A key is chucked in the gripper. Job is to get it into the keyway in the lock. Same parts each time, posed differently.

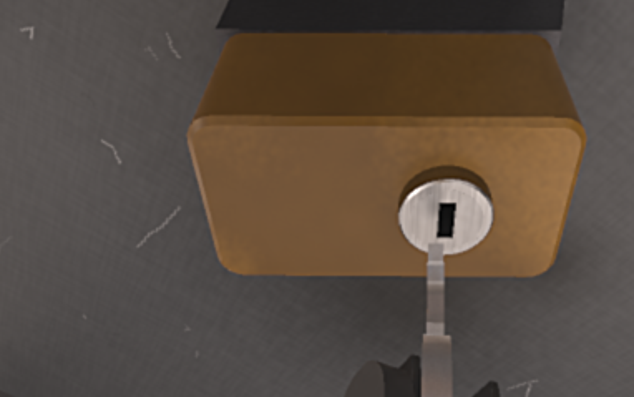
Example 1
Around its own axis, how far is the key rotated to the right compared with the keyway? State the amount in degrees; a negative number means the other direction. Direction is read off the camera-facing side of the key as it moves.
-2.0
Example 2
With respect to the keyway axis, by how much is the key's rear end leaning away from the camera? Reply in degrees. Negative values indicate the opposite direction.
-2.0
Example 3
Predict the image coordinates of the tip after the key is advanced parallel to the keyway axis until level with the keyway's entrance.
(434, 229)
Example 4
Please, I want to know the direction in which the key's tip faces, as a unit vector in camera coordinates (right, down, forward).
[0.06, -0.71, 0.71]
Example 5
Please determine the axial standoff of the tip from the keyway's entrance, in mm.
6.0 mm

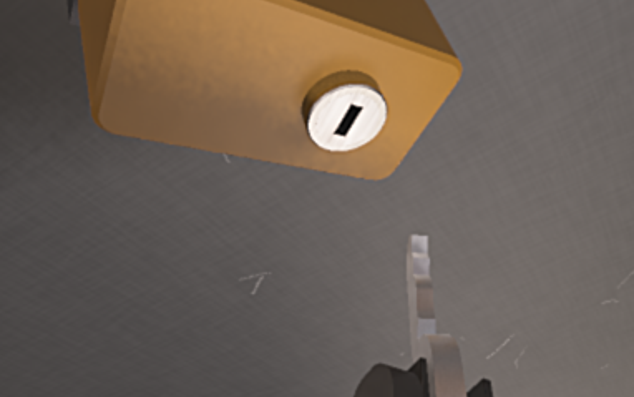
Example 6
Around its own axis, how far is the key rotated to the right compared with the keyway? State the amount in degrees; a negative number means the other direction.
-22.9
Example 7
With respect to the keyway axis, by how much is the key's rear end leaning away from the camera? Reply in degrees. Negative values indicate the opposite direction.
-17.1
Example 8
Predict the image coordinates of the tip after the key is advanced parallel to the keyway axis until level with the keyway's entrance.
(358, 106)
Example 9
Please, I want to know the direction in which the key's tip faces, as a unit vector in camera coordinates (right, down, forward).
[-0.02, -0.74, 0.67]
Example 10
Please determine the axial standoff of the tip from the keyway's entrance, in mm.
36.7 mm

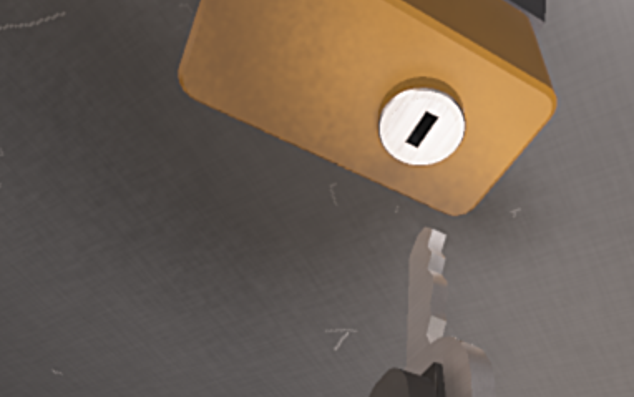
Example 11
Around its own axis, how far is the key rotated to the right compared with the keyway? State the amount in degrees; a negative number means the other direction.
0.0
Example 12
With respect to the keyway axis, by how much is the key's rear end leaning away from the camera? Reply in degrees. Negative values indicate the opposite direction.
+1.2
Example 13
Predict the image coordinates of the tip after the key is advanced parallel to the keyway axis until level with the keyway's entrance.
(422, 146)
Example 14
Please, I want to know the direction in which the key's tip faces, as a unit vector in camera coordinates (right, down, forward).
[0.05, -0.77, 0.64]
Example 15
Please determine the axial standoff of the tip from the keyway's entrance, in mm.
27.7 mm
